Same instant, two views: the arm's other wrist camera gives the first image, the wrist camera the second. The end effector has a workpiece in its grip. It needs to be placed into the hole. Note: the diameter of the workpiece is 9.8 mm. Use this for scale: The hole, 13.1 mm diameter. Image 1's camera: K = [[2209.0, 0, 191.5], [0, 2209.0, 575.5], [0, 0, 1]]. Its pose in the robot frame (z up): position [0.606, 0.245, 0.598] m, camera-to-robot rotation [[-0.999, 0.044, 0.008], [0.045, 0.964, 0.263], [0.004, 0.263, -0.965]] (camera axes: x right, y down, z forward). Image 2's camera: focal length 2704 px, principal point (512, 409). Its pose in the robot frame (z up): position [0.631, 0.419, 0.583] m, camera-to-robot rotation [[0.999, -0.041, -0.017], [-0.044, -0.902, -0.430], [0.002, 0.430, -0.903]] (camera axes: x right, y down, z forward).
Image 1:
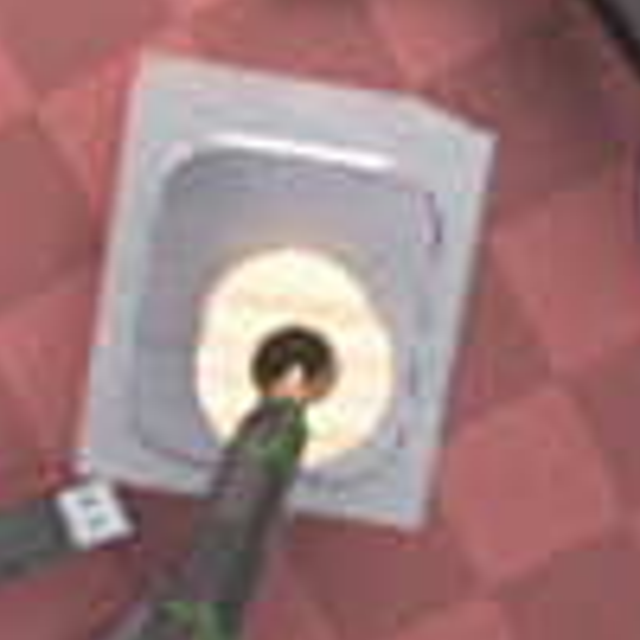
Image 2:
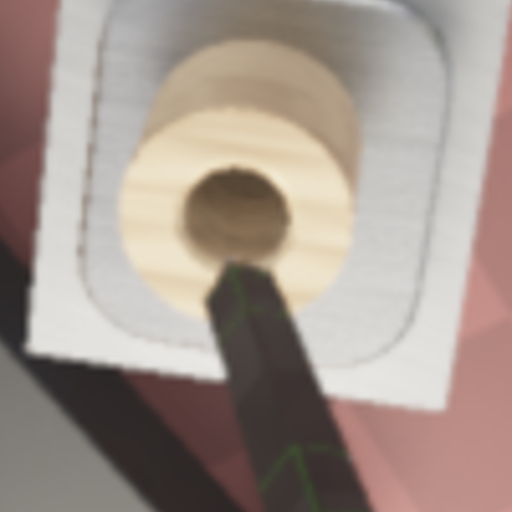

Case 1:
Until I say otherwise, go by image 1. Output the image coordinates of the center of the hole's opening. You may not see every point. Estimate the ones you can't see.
(294, 372)
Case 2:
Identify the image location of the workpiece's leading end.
(297, 372)
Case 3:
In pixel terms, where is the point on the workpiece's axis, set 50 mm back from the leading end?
(243, 504)
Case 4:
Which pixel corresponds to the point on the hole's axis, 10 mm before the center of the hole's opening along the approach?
(297, 384)
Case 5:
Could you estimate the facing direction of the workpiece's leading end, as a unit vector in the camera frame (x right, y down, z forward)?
[0.17, -0.40, 0.90]
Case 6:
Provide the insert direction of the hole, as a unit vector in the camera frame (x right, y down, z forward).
[0.00, -0.26, 0.96]
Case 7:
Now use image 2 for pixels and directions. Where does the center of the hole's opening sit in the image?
(235, 219)
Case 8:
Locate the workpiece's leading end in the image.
(229, 258)
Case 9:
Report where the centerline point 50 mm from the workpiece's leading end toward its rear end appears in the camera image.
(270, 372)
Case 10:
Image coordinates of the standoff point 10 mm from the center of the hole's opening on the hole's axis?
(228, 250)
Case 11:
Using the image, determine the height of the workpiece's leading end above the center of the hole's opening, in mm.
9 mm
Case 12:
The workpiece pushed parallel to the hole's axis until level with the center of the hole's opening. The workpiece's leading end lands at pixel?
(236, 230)
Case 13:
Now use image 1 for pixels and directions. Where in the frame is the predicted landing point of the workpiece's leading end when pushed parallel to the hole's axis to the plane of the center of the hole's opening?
(294, 361)
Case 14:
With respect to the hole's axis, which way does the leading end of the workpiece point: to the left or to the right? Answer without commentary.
Right
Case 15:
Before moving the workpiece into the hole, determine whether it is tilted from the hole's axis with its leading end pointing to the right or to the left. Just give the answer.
Right
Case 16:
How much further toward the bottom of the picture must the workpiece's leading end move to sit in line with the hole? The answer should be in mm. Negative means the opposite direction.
1
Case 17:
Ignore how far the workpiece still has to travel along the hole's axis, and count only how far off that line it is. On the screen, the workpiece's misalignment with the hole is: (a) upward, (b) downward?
(a) upward
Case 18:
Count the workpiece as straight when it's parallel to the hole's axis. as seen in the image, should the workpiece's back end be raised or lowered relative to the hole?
it should be raised.
